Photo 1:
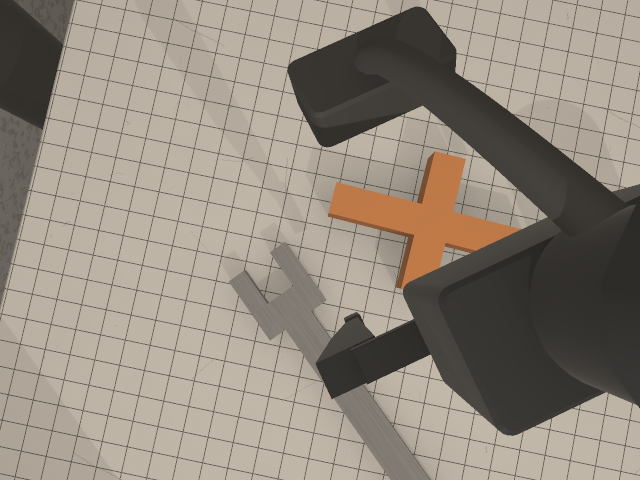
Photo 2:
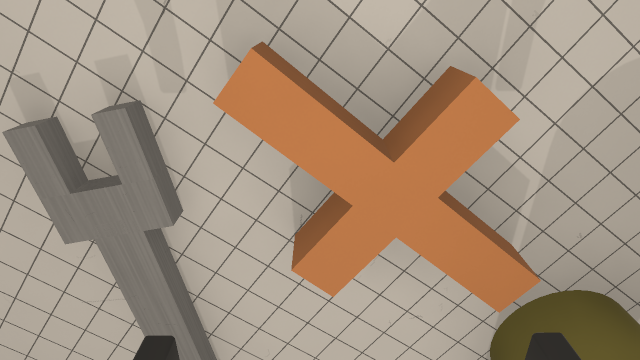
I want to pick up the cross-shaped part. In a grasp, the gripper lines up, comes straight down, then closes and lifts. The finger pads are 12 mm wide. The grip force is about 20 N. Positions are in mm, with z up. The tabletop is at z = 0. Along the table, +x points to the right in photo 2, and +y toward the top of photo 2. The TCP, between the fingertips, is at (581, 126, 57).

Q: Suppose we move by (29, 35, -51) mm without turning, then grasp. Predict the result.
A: It's held firmly, and lifts cleanly.
